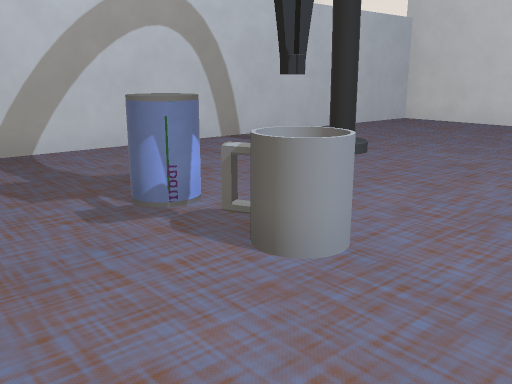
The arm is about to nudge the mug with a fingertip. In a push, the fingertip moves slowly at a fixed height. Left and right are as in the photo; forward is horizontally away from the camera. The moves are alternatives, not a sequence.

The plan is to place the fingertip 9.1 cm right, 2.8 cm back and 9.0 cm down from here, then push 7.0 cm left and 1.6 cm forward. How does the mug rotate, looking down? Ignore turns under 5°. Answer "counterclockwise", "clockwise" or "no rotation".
counterclockwise

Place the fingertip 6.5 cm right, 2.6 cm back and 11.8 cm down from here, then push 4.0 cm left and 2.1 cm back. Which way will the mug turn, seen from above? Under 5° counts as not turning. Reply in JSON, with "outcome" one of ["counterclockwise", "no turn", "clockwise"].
{"outcome": "clockwise"}

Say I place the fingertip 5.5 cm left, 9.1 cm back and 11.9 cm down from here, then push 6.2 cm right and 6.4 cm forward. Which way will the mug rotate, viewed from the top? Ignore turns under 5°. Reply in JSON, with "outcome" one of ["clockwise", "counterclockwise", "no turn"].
{"outcome": "counterclockwise"}

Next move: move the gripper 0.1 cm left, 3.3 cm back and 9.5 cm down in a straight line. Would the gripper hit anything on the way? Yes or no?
No

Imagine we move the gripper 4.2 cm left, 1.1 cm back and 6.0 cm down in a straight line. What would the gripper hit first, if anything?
The mug

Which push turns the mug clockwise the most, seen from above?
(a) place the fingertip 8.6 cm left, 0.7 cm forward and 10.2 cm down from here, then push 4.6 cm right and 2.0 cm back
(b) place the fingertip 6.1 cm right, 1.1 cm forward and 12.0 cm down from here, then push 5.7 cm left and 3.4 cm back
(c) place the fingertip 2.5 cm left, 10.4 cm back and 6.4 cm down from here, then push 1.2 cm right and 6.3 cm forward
(c)

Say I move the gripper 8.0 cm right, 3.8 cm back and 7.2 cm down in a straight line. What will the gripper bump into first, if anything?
The mug
